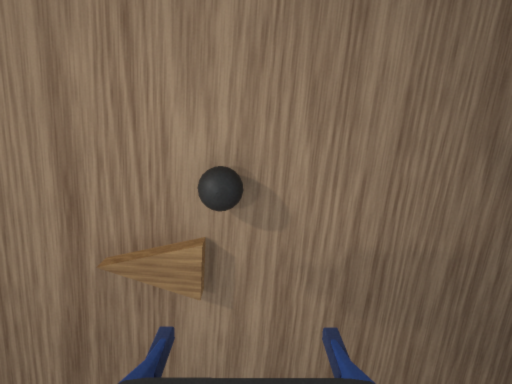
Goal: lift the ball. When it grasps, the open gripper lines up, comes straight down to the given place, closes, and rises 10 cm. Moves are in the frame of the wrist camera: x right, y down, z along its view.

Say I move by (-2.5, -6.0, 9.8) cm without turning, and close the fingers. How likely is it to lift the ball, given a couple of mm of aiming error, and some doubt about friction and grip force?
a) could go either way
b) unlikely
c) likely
a
